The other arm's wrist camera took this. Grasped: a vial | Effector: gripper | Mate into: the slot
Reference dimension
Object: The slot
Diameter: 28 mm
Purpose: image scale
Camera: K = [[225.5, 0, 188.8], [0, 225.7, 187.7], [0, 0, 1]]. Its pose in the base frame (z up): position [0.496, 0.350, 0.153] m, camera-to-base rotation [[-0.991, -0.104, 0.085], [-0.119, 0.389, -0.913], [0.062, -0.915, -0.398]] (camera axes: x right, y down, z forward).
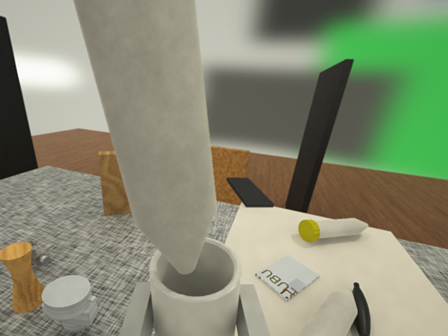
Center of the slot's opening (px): (195,262)
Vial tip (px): (186,267)
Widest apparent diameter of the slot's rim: 79 px
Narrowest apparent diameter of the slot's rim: 55 px
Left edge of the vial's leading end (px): (177,268)
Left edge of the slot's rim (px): (156,262)
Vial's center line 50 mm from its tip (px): (157,116)
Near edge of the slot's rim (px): (196,294)
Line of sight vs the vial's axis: 48 deg
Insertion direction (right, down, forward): [0.00, 0.92, 0.39]
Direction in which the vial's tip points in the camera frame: [0.14, 0.91, 0.39]
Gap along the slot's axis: 1.2 mm
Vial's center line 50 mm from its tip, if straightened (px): (184,114)
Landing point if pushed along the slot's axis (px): (186,270)

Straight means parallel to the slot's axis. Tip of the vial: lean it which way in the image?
Left

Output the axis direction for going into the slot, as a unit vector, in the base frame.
[-0.07, 0.00, -1.00]

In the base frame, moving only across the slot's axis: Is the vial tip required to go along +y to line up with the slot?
No

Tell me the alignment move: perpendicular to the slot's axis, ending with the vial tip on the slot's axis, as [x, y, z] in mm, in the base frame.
[-2.7, -4.3, 0.2]

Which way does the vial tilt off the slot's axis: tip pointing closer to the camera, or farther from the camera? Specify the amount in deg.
0 deg

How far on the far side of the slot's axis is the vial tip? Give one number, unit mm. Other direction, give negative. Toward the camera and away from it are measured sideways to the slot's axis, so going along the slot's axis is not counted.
-4.0

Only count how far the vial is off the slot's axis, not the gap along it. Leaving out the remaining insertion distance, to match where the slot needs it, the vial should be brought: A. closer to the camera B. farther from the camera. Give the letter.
B

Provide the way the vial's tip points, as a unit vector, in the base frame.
[-0.20, -0.02, -0.98]
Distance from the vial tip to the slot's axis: 5.1 mm
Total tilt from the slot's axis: 8 deg
